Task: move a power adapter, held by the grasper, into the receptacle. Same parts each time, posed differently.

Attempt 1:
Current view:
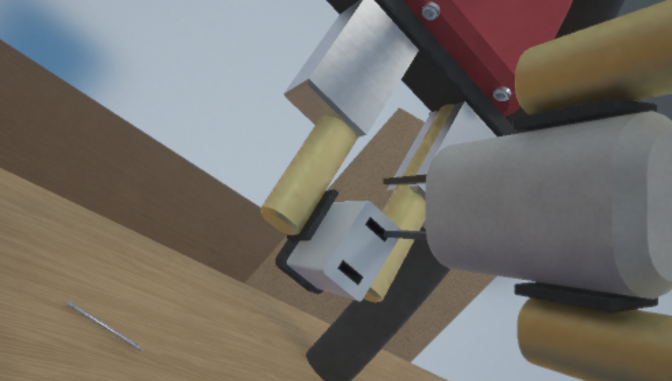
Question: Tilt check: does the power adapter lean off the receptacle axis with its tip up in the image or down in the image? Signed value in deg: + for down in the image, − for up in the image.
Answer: 0
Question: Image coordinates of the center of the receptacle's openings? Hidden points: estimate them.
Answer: (364, 250)
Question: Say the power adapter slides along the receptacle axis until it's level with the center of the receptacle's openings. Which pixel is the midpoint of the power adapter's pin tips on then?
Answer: (392, 207)
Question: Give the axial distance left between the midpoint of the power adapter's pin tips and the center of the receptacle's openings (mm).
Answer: 0.4

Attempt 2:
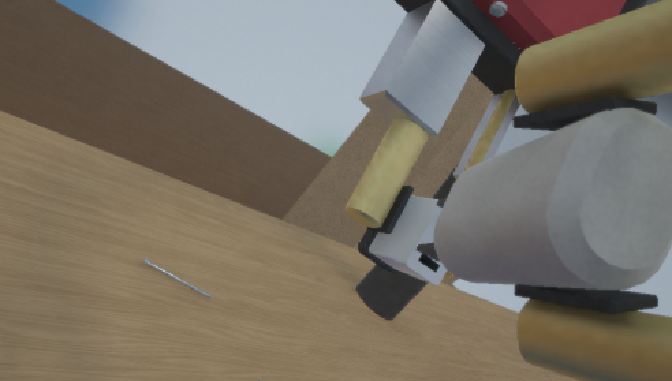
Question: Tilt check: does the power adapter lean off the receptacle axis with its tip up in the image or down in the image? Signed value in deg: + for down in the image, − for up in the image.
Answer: +10
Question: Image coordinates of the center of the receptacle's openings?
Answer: (440, 243)
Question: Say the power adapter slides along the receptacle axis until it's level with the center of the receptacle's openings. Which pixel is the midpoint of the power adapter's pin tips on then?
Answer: (411, 224)
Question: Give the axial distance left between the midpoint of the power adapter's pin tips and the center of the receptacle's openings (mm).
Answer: 10.6

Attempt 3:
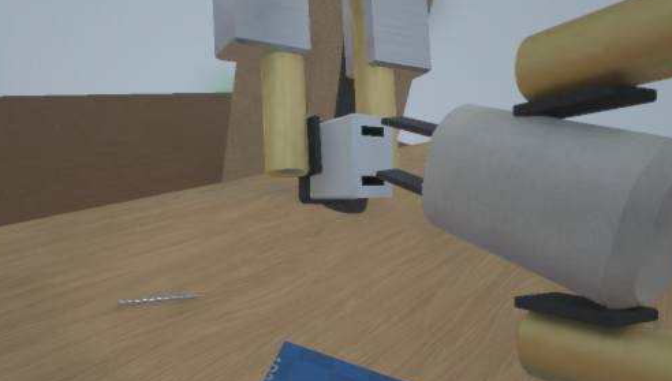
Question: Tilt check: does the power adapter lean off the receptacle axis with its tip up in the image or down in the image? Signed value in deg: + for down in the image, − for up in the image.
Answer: -19
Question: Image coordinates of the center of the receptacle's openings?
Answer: (372, 156)
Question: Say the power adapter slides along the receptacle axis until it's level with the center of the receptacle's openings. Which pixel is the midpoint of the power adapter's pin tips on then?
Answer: (364, 150)
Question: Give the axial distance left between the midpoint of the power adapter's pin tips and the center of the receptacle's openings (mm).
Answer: 8.6
